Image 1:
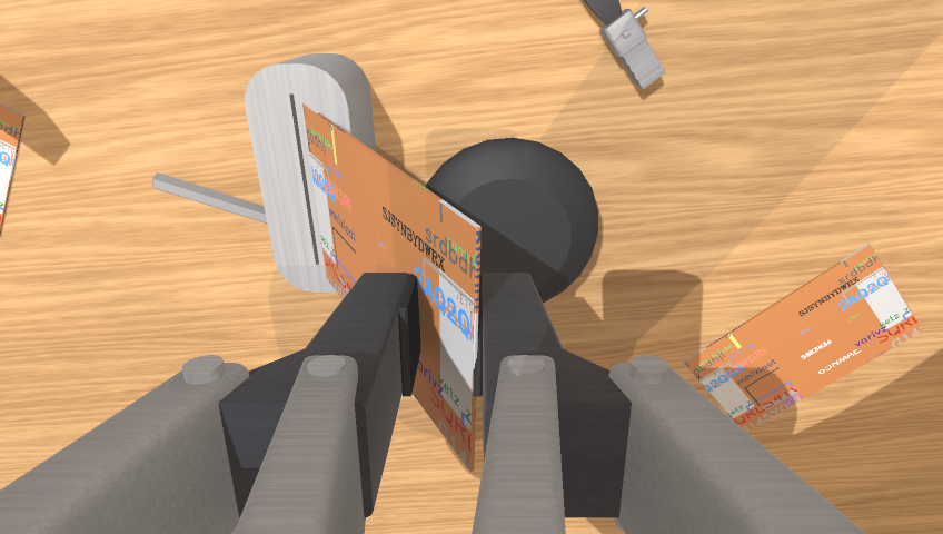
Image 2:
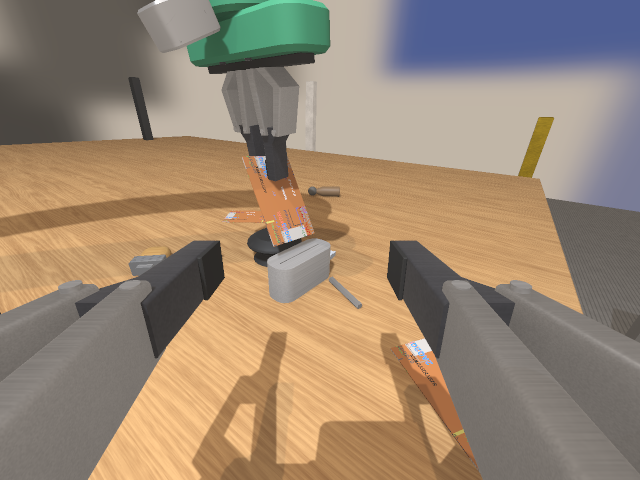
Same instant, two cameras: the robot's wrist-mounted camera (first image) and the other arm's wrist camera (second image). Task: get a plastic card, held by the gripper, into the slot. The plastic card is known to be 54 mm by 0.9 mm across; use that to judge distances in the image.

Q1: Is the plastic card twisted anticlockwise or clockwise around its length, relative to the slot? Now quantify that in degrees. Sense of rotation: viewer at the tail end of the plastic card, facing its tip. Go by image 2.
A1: 1° clockwise
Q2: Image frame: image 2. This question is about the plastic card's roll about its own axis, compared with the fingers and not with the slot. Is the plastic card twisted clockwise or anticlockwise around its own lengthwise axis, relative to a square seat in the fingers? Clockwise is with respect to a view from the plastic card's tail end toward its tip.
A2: Clockwise
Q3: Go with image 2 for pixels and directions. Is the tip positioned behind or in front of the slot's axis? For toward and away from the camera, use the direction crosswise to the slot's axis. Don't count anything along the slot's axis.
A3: Behind
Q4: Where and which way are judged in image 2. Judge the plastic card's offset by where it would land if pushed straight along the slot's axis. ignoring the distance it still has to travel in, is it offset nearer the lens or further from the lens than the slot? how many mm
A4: further from the lens, 4.8 mm
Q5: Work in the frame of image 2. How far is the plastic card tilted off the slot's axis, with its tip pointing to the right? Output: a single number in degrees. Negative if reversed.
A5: 19
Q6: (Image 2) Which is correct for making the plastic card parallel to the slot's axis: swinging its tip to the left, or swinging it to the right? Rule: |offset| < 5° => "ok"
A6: Left
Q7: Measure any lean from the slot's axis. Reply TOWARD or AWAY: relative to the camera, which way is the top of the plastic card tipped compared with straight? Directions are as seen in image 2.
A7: AWAY
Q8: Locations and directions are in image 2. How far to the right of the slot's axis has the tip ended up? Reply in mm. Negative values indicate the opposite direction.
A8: -4.8
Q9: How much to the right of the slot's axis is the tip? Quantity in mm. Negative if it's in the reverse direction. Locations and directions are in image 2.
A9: -4.8
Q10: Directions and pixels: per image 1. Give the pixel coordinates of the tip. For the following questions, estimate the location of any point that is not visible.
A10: (317, 198)
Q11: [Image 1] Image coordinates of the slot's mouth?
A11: (305, 185)
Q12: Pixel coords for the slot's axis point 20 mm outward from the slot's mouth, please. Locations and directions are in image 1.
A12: (284, 207)
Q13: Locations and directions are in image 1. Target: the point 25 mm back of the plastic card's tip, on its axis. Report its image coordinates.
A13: (348, 231)
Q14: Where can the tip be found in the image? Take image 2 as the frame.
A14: (295, 239)
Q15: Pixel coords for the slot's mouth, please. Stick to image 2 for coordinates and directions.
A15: (300, 253)
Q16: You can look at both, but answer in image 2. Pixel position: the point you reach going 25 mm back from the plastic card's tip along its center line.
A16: (287, 215)
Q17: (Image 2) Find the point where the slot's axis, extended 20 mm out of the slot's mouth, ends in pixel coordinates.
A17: (300, 234)
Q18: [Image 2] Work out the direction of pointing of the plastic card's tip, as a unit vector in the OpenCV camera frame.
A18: [0.33, 0.94, 0.01]
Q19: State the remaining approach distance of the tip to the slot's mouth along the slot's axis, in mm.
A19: 12.3 mm
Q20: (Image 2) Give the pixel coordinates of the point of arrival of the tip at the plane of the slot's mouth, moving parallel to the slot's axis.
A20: (295, 250)
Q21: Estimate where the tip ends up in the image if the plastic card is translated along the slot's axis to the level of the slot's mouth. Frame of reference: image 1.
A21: (327, 185)
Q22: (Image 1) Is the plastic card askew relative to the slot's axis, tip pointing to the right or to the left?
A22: Left
